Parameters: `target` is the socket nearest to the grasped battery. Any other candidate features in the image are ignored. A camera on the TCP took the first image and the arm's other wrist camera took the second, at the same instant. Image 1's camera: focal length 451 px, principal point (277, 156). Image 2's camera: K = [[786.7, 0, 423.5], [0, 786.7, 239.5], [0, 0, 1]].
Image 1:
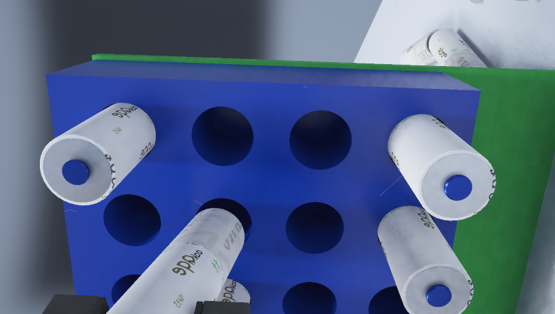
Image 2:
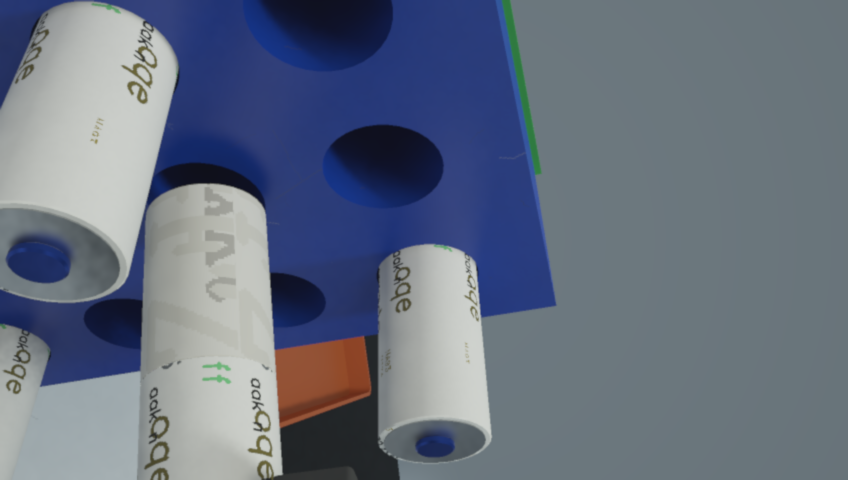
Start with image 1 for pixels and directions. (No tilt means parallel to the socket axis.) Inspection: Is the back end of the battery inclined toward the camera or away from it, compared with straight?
The back end is inclined 5° toward the camera.
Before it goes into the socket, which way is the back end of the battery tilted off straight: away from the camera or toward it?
The back end is tilted 5° toward the camera.
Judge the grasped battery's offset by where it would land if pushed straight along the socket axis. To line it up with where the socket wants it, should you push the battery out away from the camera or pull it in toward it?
Pull in
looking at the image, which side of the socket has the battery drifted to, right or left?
left
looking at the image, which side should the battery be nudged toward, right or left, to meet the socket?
right
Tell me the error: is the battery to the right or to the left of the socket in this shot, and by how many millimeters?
To the left, 1.0 millimeters
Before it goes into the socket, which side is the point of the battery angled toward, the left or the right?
It's angled toward the right.
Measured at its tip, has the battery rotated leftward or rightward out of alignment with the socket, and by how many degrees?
Rightward, 8°
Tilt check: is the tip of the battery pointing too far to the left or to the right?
right
